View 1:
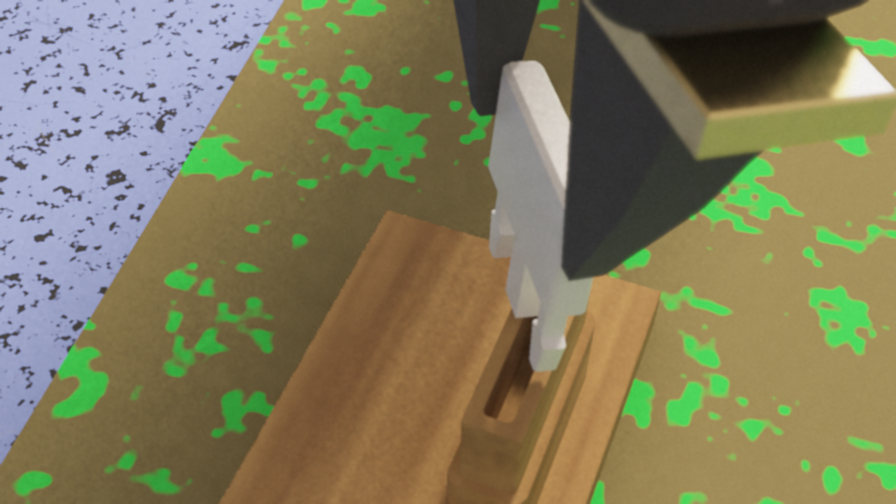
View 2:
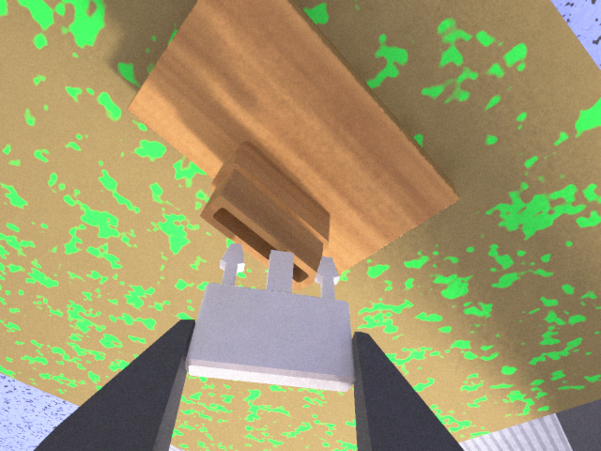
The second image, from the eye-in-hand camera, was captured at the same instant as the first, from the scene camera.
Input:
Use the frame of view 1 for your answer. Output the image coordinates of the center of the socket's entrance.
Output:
x=531, y=337

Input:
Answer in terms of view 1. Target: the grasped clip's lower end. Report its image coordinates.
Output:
x=521, y=304

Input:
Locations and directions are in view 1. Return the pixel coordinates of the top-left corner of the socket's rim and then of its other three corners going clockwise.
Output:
x=549, y=259, x=577, y=268, x=511, y=424, x=481, y=414

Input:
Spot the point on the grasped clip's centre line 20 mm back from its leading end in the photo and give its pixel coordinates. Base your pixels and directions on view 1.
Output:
x=536, y=221

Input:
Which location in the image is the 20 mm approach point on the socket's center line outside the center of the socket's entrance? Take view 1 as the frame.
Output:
x=540, y=264

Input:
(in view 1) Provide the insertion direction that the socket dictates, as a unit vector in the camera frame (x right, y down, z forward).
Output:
[-0.03, 0.65, 0.76]

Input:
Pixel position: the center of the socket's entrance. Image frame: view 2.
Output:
x=263, y=247

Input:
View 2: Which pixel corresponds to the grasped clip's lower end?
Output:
x=281, y=254

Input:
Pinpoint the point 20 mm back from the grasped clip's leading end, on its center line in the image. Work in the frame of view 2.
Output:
x=277, y=308

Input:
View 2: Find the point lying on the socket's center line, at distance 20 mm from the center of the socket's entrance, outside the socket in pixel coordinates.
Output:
x=249, y=294

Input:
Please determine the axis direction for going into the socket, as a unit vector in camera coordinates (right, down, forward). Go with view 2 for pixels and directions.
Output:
[0.11, -0.59, 0.80]

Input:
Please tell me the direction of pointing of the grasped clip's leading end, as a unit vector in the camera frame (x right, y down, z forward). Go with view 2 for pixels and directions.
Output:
[0.03, -0.68, 0.73]

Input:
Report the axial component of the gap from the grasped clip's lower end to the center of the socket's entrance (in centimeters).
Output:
0.19

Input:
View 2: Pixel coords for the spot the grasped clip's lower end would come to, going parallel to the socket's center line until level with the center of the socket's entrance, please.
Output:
x=282, y=250

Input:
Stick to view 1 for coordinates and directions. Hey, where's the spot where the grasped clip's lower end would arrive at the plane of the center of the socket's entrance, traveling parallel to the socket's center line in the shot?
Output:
x=520, y=311

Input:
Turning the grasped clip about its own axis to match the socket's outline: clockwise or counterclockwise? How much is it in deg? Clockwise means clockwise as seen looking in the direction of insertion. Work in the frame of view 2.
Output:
33 degrees clockwise

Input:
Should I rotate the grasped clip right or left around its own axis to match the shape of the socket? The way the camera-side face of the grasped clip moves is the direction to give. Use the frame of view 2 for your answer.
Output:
Right

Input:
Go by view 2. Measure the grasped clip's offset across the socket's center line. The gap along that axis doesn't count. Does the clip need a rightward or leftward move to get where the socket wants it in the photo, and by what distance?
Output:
Leftward, 6.3 mm

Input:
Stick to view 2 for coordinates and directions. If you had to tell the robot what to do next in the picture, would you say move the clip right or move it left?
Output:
I'd say move it left.

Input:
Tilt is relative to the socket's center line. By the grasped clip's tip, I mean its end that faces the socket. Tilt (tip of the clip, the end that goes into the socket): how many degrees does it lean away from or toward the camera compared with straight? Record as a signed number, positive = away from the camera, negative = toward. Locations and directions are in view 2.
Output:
-5°

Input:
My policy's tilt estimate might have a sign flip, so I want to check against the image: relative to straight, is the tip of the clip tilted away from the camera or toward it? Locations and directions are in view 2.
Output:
The tip is tilted toward the camera.

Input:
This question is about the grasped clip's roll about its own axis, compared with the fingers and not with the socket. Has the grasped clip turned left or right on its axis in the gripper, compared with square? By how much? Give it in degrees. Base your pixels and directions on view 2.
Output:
5 degrees right

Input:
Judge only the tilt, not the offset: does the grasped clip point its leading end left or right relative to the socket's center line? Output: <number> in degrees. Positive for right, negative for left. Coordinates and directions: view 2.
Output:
-6

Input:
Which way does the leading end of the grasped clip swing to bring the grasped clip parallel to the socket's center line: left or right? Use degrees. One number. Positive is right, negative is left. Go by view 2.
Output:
6

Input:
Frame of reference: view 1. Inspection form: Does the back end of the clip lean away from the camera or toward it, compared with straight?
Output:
The back end leans 7° away from the camera.

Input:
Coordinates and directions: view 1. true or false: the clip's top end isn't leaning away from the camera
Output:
false
